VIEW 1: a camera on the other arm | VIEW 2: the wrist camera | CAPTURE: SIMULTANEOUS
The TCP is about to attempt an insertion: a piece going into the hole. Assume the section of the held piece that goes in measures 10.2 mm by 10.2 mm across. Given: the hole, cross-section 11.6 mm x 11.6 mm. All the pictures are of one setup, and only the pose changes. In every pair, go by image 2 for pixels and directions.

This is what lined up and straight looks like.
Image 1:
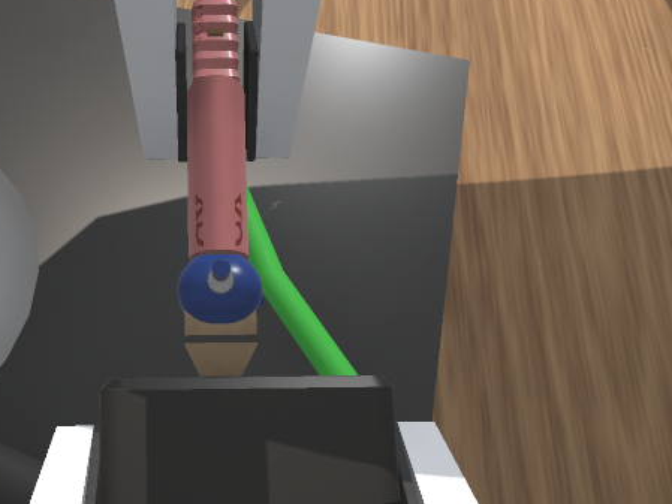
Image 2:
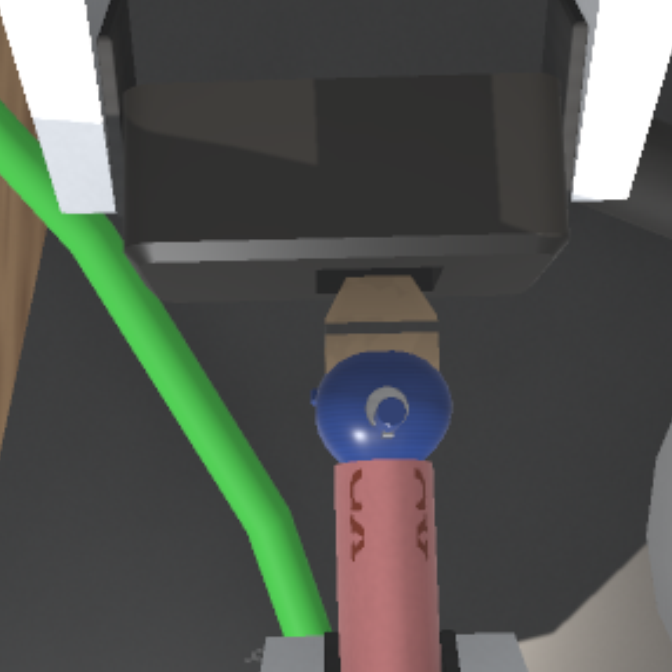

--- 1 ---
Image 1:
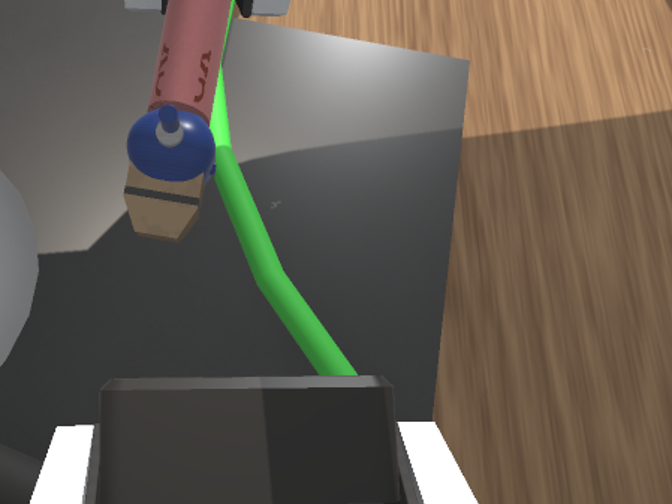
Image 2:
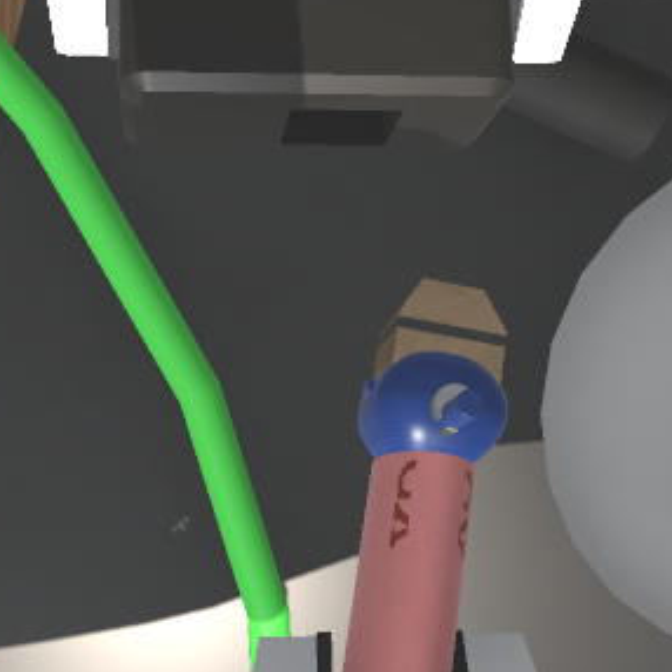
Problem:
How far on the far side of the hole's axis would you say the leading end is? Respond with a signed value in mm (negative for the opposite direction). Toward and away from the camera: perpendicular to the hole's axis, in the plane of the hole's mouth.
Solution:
-6.8
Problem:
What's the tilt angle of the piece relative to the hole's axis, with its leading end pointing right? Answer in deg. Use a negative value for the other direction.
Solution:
9.8
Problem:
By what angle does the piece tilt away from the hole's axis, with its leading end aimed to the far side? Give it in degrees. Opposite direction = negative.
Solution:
5.7

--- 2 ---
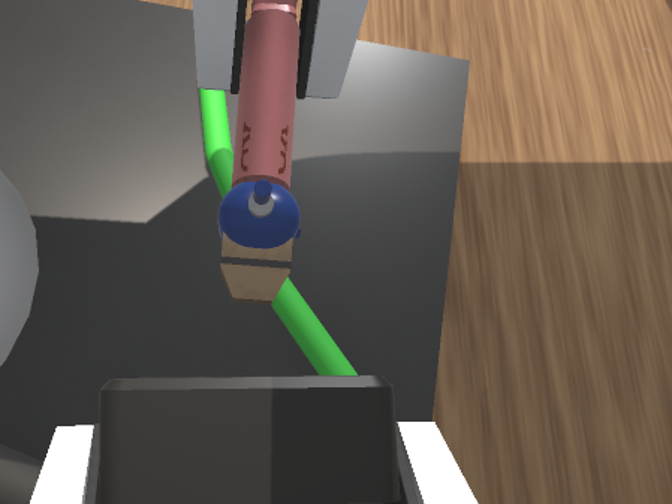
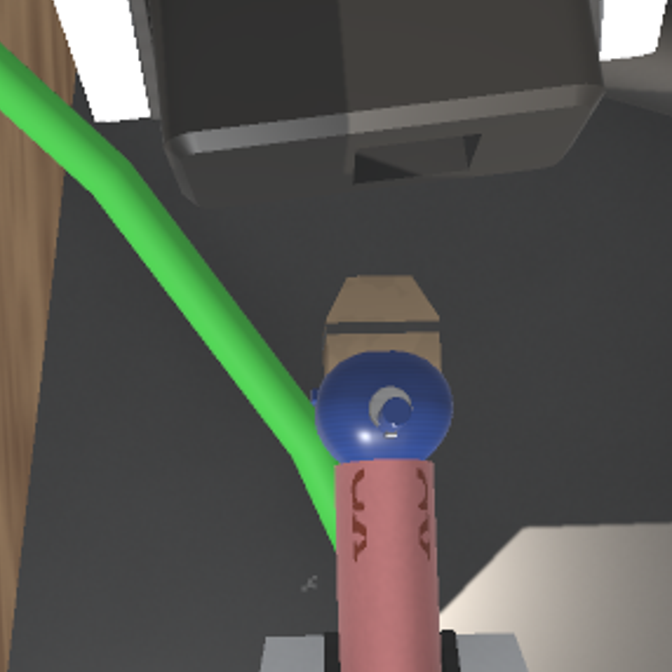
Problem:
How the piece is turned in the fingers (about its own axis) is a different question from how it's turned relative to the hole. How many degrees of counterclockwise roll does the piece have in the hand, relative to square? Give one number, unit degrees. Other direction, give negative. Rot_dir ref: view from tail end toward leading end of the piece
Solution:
-1.6
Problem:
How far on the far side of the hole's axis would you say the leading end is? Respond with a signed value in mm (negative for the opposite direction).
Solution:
1.0
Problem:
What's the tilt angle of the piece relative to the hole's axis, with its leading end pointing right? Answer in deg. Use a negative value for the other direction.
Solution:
5.6

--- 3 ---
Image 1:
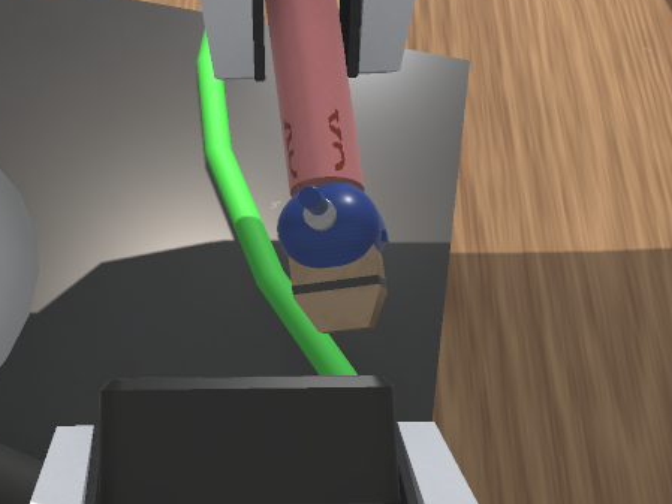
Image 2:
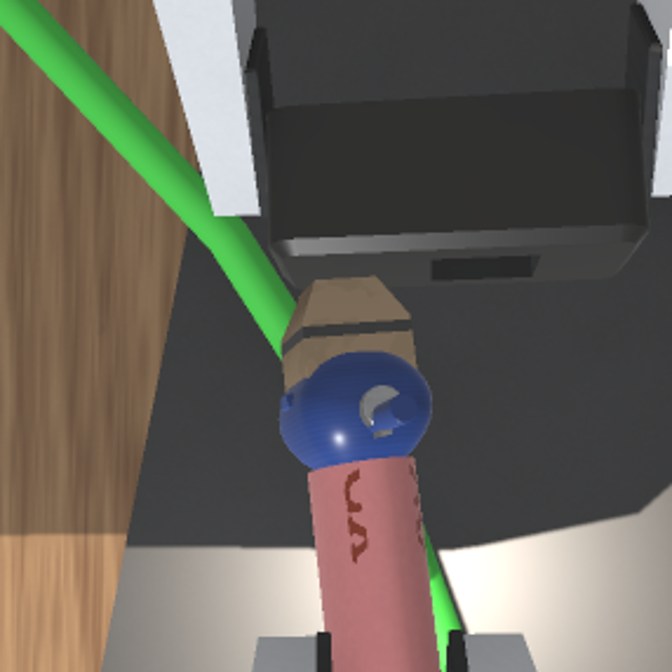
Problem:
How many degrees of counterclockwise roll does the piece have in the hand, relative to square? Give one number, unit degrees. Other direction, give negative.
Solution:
-12.9
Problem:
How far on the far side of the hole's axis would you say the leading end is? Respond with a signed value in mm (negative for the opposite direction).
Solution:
-21.1
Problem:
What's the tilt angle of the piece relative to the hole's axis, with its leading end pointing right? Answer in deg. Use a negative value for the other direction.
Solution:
-5.1

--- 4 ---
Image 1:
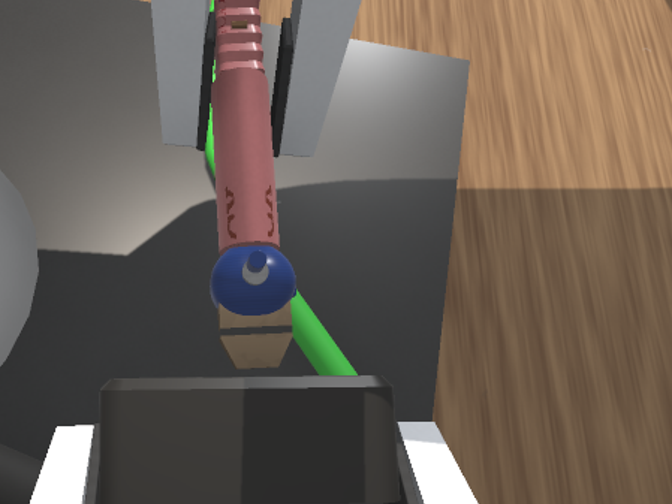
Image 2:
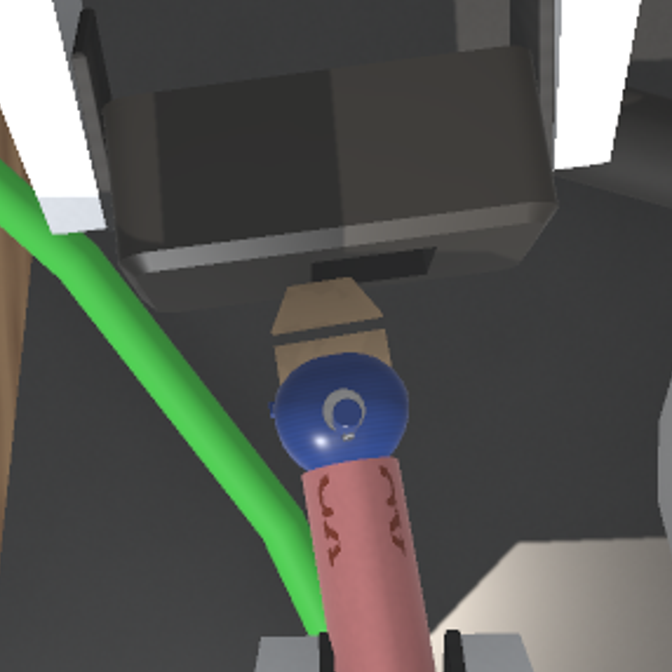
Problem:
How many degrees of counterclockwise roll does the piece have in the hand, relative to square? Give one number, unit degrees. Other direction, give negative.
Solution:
0.0
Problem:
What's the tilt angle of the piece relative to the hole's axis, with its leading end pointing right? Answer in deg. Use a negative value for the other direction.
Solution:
-2.0

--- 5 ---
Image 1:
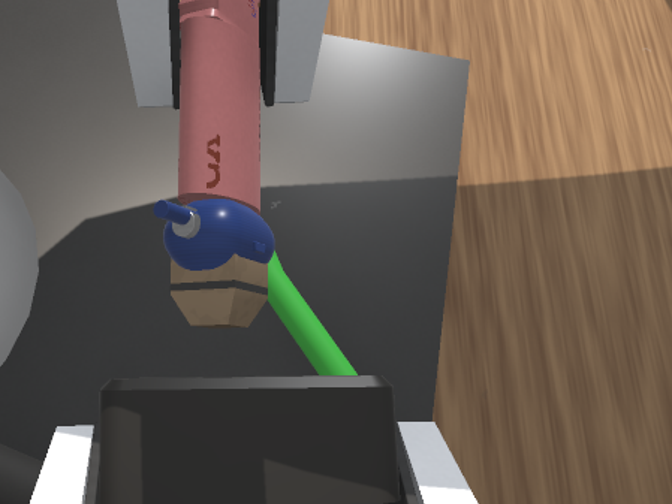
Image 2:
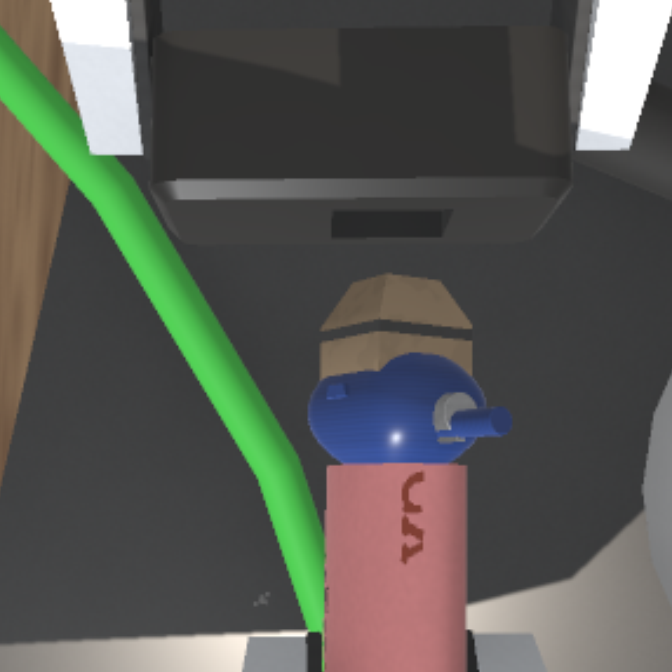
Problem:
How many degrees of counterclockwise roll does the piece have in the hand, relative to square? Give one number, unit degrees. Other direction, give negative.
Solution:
-30.3
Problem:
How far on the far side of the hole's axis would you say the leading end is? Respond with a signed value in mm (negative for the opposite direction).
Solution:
-5.9
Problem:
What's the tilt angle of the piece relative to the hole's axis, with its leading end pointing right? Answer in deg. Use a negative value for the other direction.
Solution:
1.7
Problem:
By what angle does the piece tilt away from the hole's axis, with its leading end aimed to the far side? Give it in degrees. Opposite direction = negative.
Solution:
-0.7
